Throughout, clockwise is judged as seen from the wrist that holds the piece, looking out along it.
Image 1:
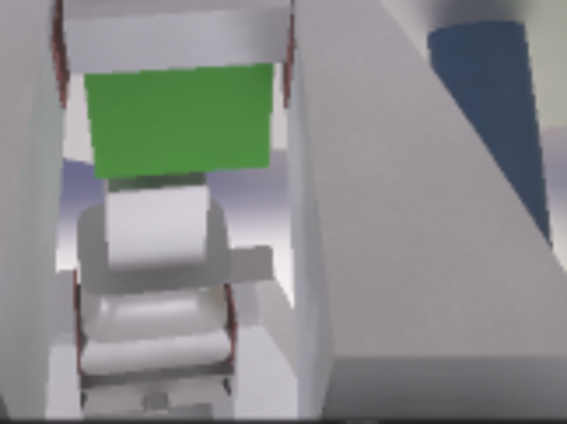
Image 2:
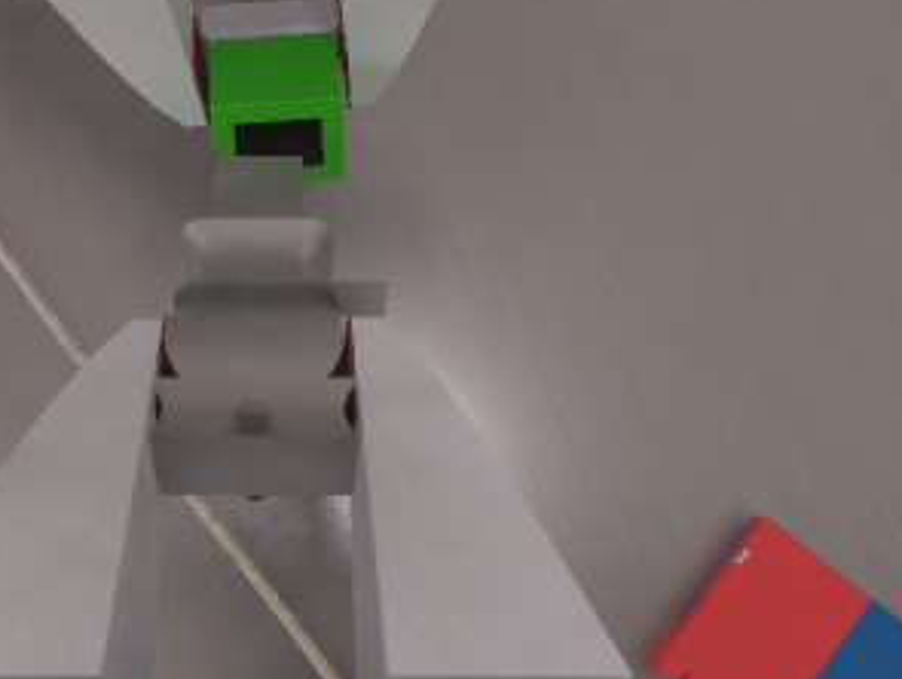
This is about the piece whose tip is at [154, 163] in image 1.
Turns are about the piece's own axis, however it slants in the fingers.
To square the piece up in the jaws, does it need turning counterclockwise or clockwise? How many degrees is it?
0°
